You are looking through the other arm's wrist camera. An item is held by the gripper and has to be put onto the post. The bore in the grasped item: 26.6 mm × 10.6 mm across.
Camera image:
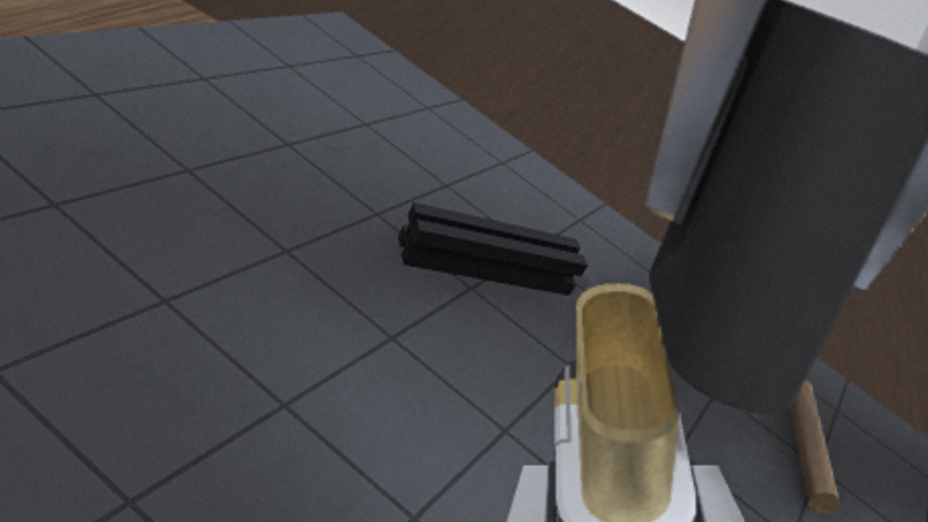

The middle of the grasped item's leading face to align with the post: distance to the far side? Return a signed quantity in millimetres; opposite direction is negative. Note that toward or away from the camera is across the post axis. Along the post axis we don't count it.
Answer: +0.6
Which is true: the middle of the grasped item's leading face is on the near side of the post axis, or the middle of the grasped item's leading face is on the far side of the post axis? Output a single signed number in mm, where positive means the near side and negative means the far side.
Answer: +0.6
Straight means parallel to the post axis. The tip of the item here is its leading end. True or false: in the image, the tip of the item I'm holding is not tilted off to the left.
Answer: False
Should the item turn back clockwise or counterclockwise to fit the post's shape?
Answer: counterclockwise
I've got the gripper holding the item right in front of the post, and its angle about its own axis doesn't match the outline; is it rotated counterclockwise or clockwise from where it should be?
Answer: It's rotated 3° clockwise from where it should be.
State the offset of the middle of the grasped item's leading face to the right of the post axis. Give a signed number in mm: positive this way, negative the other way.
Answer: +9.2
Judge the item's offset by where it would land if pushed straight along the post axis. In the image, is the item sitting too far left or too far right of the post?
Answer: Right
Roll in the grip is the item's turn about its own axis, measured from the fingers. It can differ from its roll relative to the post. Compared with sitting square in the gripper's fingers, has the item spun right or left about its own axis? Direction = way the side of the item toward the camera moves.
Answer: right
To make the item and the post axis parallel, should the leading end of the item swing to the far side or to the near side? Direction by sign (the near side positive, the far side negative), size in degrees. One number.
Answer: -14
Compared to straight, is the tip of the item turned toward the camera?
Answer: Yes
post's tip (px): [623, 353]
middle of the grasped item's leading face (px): [713, 332]
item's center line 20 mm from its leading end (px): [793, 155]
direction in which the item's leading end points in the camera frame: [-0.32, 0.88, 0.35]
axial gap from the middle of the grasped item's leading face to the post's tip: 4.6 mm
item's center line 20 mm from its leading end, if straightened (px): [734, 160]
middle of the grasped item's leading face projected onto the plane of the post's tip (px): [709, 366]
